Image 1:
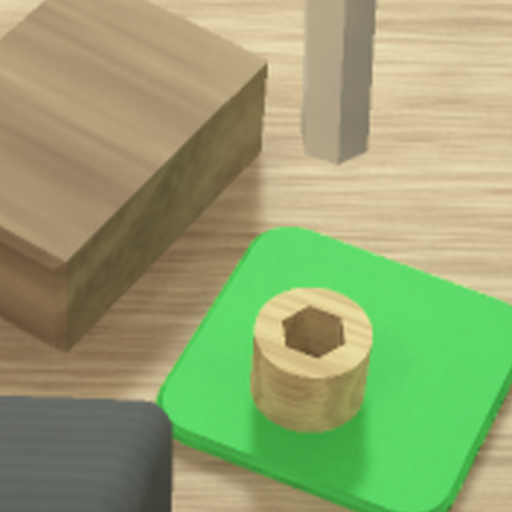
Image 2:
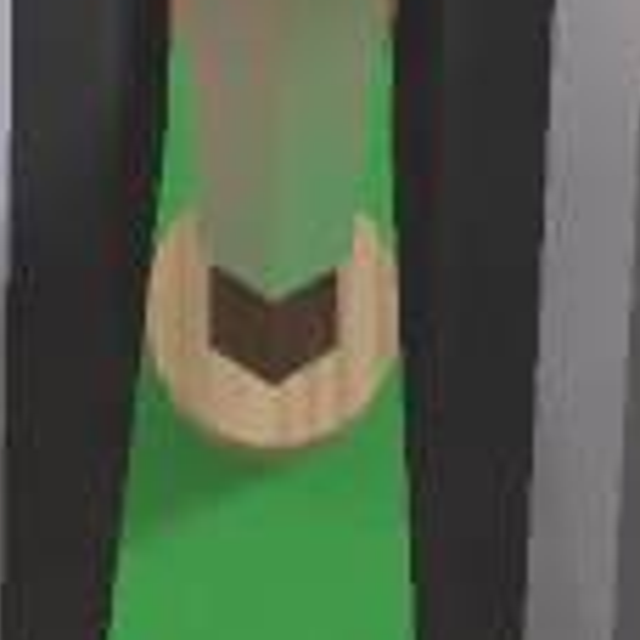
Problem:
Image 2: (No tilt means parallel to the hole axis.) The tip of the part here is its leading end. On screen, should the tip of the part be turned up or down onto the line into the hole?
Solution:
up
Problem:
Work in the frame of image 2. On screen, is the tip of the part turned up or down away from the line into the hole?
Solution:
down
